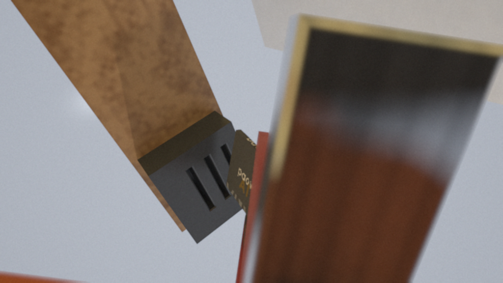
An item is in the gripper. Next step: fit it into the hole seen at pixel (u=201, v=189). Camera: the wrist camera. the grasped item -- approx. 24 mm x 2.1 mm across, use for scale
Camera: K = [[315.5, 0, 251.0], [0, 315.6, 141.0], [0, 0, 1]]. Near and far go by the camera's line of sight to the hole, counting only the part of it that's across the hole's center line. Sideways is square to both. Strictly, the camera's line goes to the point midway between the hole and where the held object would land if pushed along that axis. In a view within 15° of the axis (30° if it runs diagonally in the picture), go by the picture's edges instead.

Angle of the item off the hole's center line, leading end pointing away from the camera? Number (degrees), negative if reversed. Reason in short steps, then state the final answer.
Leading end at (233, 158)
10 mm back along its center line: (244, 171)
If it were straight, that would be at (247, 170)
The difference has a component of 0.8 px nearer to the camera
At about 2.02 px/mm, that's 0.8 / 2.02 = 0.4 mm
Its tail end leans asin(0.4 / 10) = 2° that way, so its leading end points further from the camera
=> 2
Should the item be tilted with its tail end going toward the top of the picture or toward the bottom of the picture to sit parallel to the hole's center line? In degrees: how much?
up, 7 degrees
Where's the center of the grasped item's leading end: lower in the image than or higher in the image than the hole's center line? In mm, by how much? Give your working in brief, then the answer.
Leading end at (233, 158), hole at (201, 189)
Gap along the axis ≈ 8.0 mm
Pushed straight in, it lands at (222, 149)
Its miss has a component of 43.4 px toward the top of the picture
Scale that way ≈ 2.52 px/mm
Offset = 43.4 / 2.52 = 17.2 mm
=> higher, 17.2 mm
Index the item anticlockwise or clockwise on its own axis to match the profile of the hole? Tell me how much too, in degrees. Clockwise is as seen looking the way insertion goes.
anticlockwise, 31 degrees
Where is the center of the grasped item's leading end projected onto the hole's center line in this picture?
(210, 200)
